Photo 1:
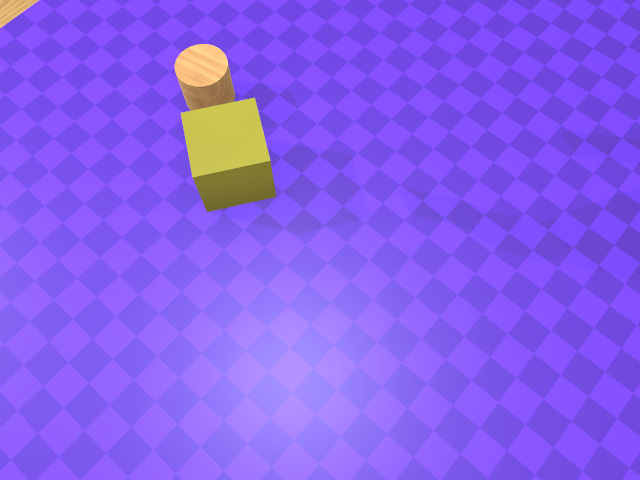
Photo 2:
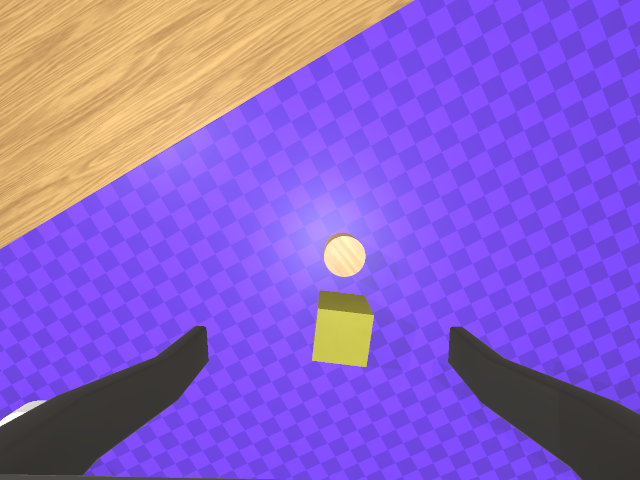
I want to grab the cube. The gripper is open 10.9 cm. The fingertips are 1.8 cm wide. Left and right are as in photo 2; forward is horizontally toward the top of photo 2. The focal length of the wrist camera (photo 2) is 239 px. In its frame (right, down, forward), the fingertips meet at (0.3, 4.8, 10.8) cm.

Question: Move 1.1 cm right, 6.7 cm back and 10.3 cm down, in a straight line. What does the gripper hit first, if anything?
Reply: Nothing
